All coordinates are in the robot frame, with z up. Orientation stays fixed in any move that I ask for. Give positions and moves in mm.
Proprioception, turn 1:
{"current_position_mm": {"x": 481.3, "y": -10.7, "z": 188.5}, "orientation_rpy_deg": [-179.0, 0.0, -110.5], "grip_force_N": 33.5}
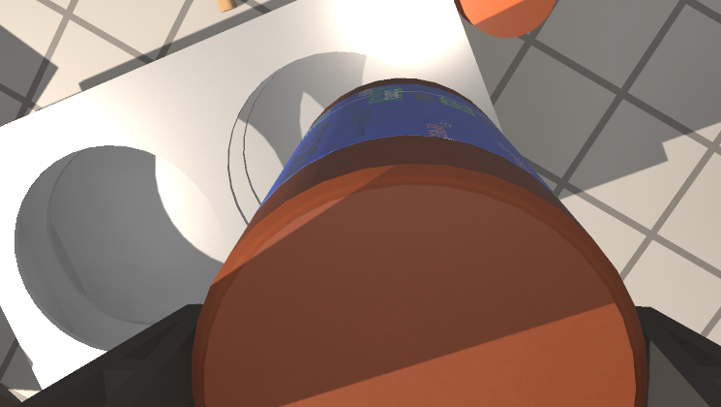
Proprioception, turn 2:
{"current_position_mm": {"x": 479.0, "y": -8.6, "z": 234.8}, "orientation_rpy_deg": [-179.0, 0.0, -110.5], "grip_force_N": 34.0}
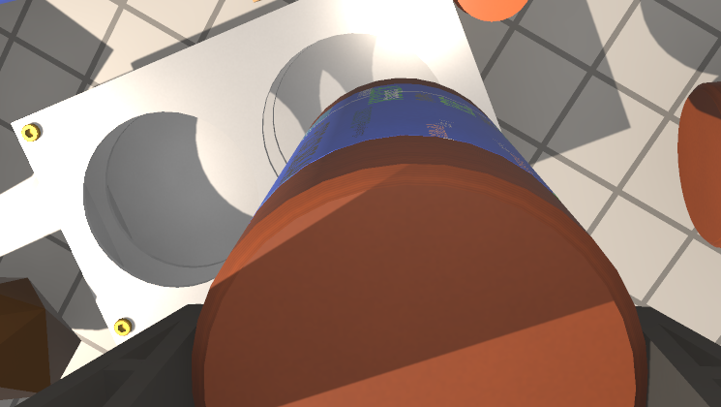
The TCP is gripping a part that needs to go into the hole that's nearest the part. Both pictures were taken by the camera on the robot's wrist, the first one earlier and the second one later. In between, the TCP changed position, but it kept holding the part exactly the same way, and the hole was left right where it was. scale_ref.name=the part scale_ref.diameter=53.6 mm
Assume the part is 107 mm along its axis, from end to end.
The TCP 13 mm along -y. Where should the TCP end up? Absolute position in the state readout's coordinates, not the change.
{"x": 479.0, "y": -21.6, "z": 234.8}

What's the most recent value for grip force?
34.0 N
